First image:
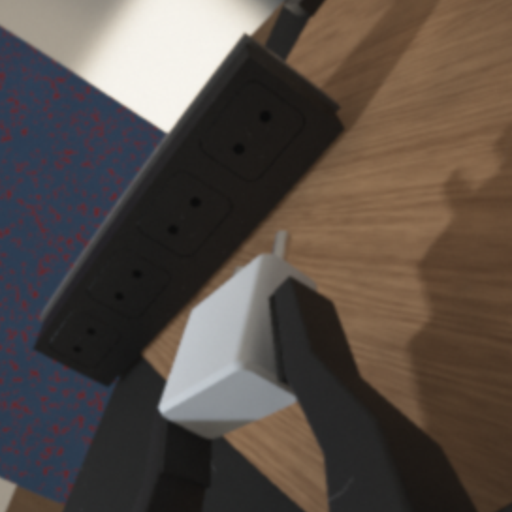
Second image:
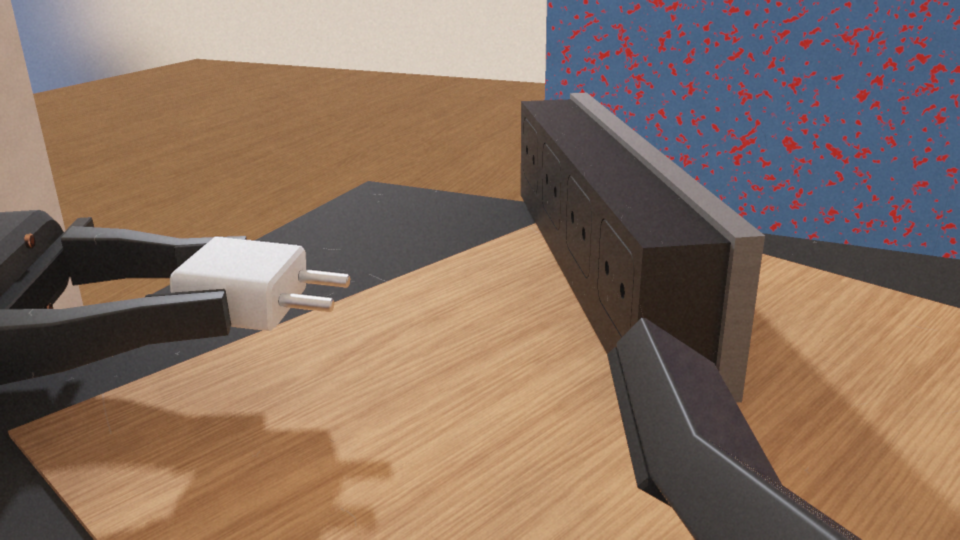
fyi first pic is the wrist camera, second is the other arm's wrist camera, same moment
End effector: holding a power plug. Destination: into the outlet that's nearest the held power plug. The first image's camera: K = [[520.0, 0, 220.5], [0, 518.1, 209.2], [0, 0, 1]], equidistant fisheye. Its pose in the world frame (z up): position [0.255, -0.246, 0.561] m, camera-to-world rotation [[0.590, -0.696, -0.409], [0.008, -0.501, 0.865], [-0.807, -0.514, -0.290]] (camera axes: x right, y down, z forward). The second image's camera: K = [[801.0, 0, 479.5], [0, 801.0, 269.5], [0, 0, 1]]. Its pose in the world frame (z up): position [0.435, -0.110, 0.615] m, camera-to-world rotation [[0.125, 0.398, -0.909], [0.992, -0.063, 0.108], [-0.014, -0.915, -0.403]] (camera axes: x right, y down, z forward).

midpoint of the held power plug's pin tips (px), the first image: (262, 253)
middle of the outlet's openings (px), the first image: (252, 133)
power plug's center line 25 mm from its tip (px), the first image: (246, 322)
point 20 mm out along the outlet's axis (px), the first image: (254, 151)
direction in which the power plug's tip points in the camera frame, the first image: [0.21, -0.61, 0.76]
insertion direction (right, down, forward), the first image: [0.01, -0.50, 0.87]
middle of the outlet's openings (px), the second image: (614, 279)
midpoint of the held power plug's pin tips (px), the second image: (341, 293)
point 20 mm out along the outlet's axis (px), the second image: (556, 282)
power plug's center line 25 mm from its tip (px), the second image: (267, 284)
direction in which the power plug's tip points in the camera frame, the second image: [0.99, 0.11, -0.08]
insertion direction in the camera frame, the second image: [0.99, -0.06, 0.11]
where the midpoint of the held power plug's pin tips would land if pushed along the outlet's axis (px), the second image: (614, 275)
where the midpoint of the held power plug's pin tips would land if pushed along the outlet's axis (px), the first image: (249, 132)
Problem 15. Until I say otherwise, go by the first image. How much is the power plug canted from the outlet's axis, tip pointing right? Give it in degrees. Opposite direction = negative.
13
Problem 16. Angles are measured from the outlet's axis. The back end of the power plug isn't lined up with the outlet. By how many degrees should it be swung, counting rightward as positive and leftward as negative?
+13°
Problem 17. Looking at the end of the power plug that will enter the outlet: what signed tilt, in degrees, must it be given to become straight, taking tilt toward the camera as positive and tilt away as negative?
-7°
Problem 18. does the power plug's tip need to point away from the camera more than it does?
yes
